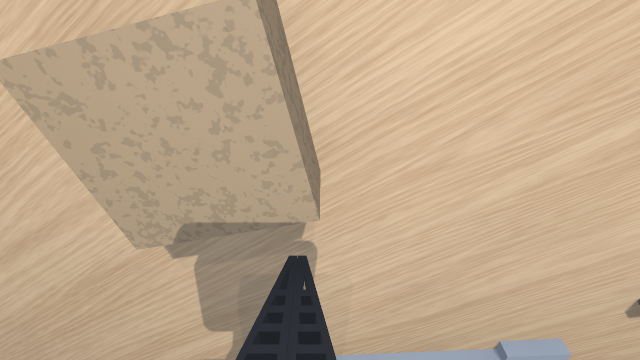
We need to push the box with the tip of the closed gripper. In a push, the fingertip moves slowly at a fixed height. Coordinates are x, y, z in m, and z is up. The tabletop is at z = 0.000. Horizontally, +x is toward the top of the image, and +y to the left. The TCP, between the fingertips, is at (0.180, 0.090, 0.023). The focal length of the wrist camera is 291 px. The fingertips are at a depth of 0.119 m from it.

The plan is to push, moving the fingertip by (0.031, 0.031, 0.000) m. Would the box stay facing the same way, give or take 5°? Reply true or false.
false

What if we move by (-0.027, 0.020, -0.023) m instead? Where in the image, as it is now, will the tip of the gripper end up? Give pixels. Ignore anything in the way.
(265, 262)
